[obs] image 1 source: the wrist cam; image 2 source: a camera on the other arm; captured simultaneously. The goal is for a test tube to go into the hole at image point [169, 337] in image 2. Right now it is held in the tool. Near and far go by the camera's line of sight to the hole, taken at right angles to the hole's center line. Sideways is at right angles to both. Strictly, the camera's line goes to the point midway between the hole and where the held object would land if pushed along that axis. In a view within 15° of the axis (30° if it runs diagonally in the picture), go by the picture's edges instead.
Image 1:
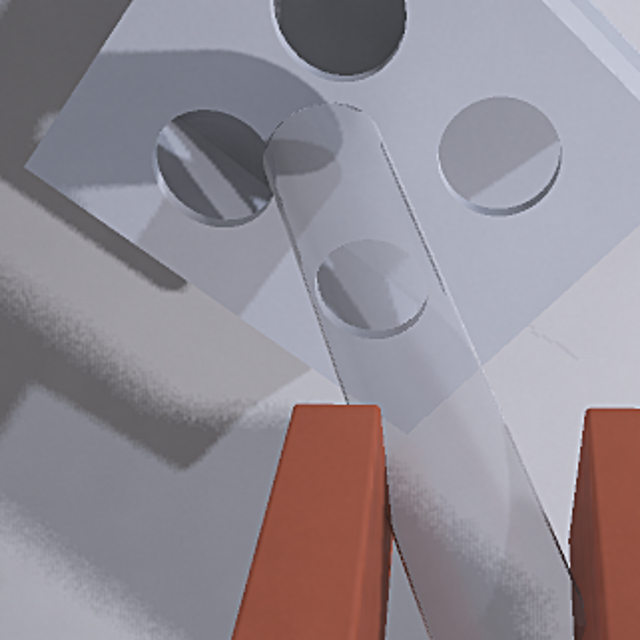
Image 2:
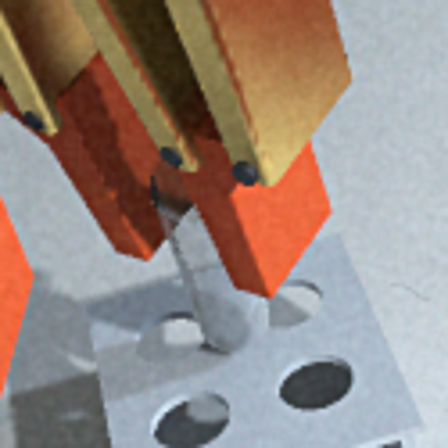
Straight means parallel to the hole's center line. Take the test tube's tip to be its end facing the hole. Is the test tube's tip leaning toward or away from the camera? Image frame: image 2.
It's leaning away from the camera.
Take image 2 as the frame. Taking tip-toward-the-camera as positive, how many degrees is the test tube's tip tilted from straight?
-28 degrees
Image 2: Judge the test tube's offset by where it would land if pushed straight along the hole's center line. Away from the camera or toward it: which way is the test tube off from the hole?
toward
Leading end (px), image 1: [321, 148]
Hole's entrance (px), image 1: [214, 171]
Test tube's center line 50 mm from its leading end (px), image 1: [439, 449]
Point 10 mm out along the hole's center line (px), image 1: [200, 201]
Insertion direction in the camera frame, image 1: [0.00, -0.65, 0.76]
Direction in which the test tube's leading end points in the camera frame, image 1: [-0.33, -0.83, 0.45]
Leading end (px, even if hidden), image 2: [234, 320]
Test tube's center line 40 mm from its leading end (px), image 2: [216, 256]
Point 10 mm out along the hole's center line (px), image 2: [160, 306]
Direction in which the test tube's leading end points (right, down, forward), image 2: [-0.05, 0.41, 0.91]
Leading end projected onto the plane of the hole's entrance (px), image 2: [239, 340]
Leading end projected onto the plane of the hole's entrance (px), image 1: [326, 130]
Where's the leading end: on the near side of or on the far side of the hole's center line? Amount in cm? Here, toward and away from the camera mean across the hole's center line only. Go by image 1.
Near side, 1.26 cm
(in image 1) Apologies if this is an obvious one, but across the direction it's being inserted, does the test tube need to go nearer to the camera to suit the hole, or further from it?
further
